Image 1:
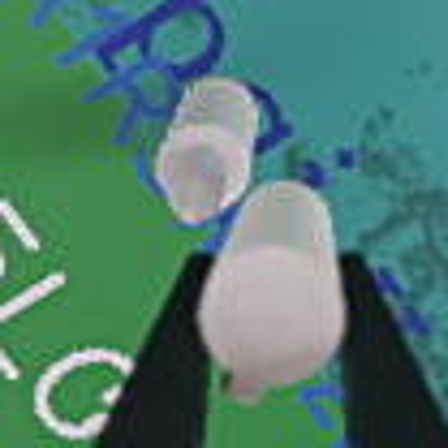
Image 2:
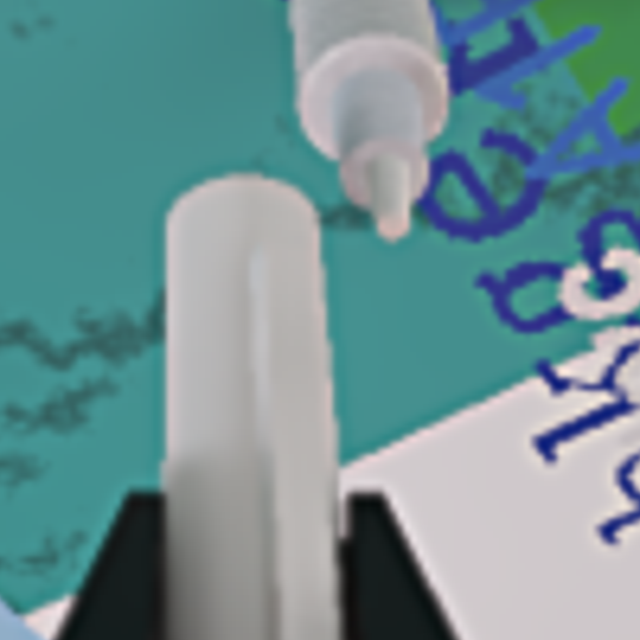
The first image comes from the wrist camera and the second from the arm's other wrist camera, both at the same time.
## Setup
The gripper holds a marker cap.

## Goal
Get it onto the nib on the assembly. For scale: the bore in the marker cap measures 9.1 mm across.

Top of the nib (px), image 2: (393, 226)
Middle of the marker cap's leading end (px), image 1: (283, 226)
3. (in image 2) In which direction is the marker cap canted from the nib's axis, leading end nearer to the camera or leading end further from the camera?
Nearer
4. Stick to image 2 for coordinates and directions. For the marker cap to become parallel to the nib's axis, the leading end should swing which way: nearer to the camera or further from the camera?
Further
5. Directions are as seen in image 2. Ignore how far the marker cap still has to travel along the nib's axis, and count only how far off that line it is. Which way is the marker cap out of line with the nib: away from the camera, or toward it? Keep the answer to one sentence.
It is out of line toward the camera.
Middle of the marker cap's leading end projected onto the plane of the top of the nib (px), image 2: (242, 218)
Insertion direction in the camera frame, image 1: [0.02, -0.28, 0.96]
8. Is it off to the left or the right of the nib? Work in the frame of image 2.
left
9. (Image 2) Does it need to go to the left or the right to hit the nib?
right
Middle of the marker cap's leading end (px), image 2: (242, 227)
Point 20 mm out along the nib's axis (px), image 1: (169, 286)
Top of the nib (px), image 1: (189, 215)
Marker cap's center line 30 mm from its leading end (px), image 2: (255, 584)
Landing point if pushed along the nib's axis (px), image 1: (284, 223)
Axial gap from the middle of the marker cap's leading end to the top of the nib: 1 mm
